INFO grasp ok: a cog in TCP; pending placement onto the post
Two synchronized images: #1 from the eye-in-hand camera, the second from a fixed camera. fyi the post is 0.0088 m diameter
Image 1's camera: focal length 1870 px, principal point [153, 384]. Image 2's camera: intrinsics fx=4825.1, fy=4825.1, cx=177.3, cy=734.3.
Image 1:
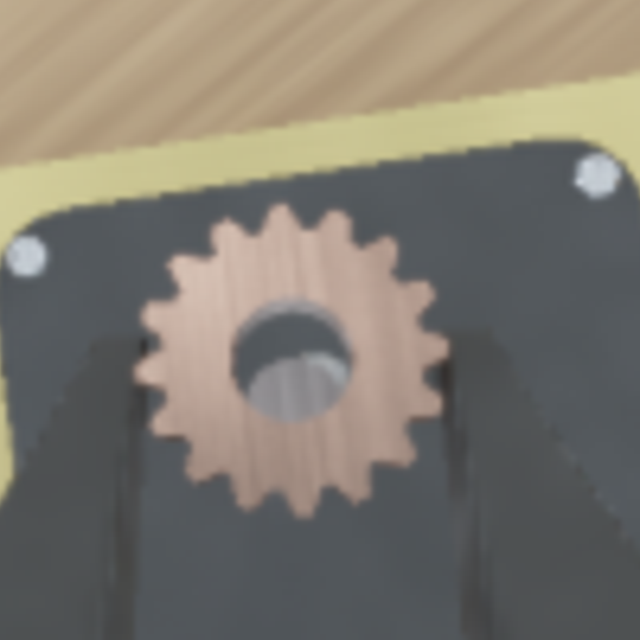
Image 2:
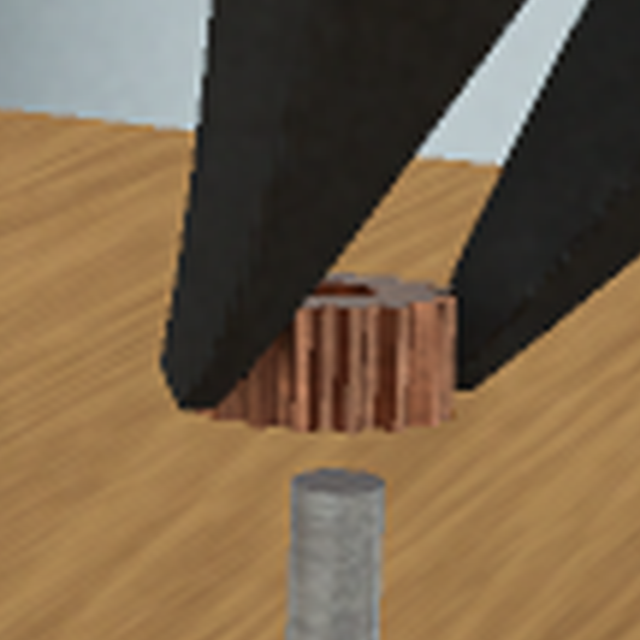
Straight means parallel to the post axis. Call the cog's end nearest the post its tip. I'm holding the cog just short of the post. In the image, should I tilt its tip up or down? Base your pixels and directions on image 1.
Up
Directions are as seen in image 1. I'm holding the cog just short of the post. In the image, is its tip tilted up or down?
Down
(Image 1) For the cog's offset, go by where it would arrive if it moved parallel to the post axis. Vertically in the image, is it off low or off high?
High
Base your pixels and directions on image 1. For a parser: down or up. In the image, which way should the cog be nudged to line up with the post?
down
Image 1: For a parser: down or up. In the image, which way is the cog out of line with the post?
up
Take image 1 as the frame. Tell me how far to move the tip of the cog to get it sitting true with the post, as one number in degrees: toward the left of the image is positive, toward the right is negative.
-2.3°
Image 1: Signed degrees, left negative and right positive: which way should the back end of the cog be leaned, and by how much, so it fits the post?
-2.3°
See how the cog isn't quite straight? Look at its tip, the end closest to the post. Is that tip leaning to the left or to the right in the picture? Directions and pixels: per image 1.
Left
